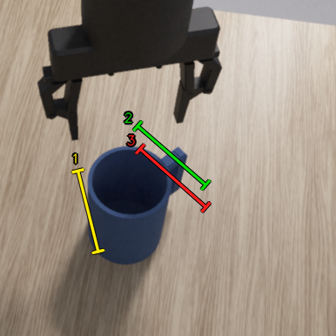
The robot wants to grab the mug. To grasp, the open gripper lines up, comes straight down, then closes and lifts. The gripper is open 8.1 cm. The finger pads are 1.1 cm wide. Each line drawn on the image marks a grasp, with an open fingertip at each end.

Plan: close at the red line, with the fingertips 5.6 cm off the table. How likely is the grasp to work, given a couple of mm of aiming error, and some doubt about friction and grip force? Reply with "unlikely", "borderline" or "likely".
likely
